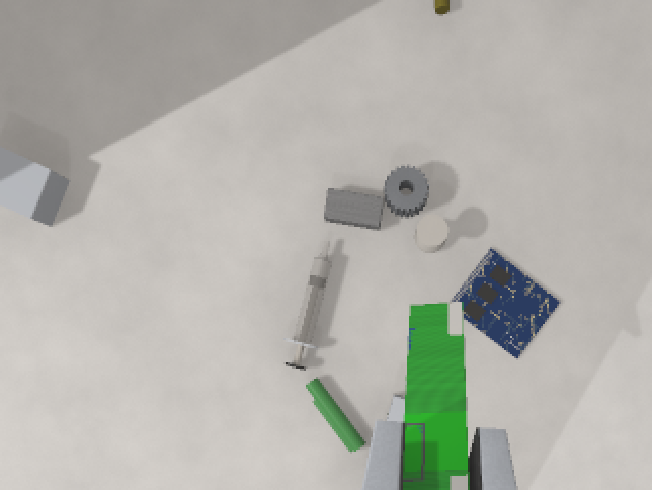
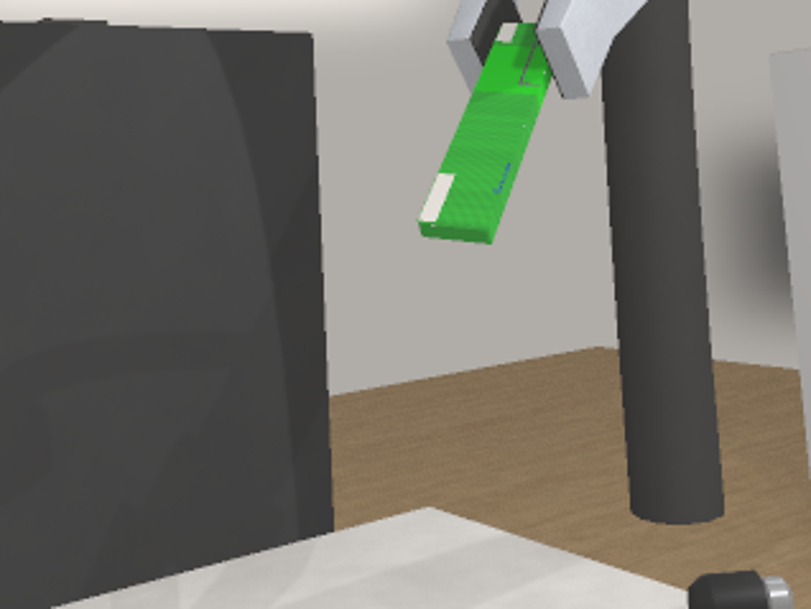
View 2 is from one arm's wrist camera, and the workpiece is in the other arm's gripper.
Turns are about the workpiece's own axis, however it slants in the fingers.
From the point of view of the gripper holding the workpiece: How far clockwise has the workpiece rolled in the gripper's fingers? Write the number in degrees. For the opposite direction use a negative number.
-11

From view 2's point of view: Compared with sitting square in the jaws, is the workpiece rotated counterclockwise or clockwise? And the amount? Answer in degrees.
11° clockwise

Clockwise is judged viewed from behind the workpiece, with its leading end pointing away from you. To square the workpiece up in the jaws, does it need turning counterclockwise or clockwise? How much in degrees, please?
11° clockwise

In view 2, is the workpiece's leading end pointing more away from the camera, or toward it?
Toward
